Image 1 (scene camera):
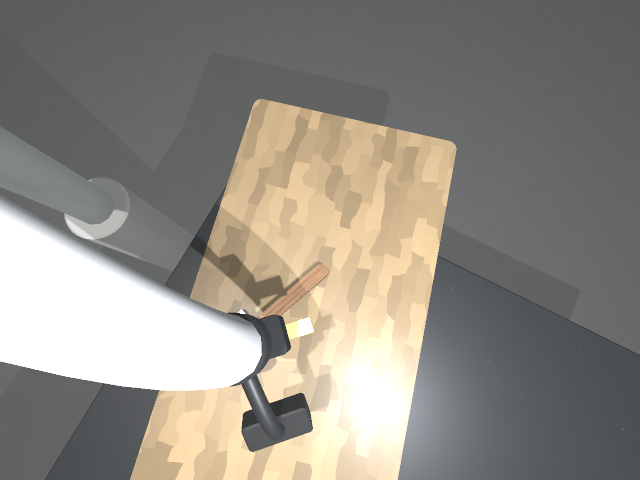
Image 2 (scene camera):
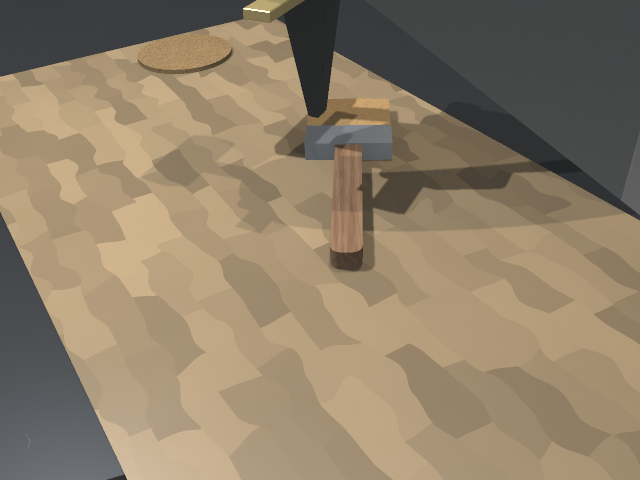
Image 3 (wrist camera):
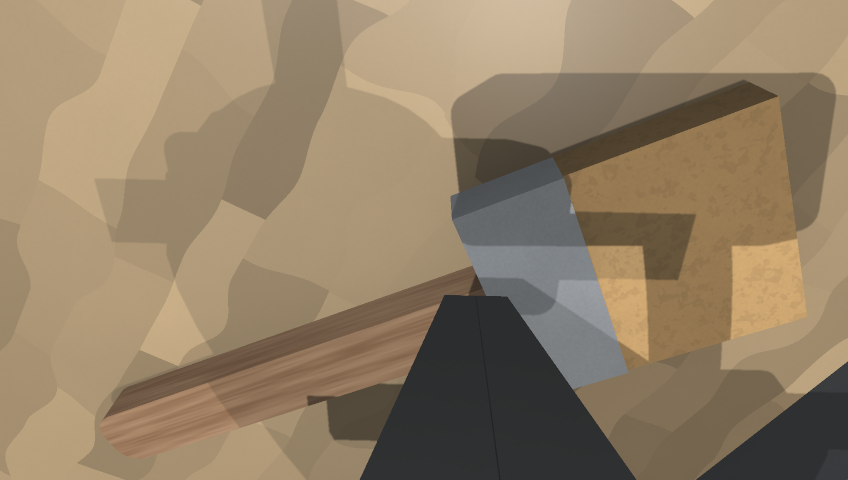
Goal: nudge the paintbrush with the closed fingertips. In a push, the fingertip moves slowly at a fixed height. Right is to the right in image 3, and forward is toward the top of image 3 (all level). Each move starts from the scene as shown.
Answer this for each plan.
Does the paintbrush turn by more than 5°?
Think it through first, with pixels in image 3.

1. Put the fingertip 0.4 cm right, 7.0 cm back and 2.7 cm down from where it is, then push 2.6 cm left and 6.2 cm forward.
Center of mass: (496, 302)
Path: (470, 446) to (374, 271)
Looking along the push, its line passes 2.5 cm left of the center of mass.
Pushing on the left turns it clockwise.
Answer: Yes

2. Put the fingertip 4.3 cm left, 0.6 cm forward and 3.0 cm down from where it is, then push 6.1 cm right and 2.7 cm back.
Center of mass: (496, 302)
Path: (290, 211) to (533, 305)
Looking along the push, its line passes 0.2 cm left of the center of mass.
That leaves almost no lever to turn it.
Answer: No
